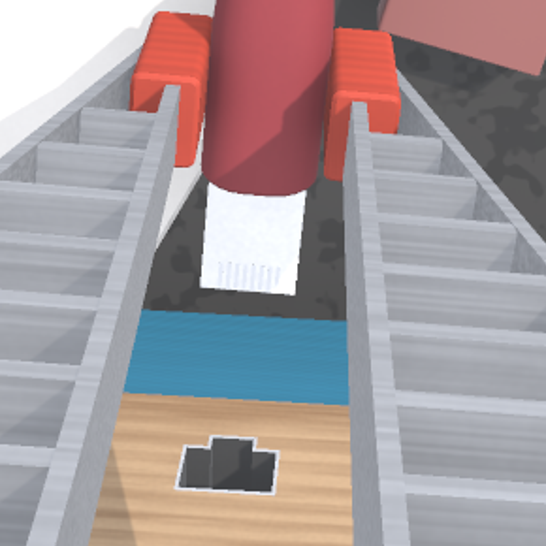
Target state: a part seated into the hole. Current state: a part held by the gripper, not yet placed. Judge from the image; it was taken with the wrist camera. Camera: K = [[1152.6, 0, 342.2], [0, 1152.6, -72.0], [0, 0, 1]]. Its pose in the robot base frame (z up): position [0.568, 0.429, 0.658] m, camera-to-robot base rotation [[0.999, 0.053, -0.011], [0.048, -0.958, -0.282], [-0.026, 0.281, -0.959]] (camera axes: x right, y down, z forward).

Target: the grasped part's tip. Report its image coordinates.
(248,276)

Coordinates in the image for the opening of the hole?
(228,469)

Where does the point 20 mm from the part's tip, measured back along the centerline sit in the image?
(262,134)

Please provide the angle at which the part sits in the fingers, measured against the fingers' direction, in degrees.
90.0°

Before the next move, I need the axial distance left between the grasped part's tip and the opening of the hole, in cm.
3.0 cm

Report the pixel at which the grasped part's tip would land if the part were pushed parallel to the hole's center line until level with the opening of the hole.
(243,475)

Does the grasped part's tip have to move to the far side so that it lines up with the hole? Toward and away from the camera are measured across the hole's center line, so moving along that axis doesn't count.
yes

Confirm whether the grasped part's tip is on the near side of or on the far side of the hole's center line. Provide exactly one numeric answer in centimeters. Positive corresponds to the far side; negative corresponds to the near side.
-0.1

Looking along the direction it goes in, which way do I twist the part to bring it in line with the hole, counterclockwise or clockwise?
Twist it 2.7° clockwise.

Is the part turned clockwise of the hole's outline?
No.

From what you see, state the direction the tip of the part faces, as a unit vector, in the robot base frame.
[-0.06, -1.00, -0.03]

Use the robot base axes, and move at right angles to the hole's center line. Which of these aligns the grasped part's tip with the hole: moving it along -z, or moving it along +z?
-z

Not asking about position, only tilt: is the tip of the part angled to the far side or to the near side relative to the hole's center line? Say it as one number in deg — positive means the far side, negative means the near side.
2.0

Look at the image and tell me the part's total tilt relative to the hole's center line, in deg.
3.9°
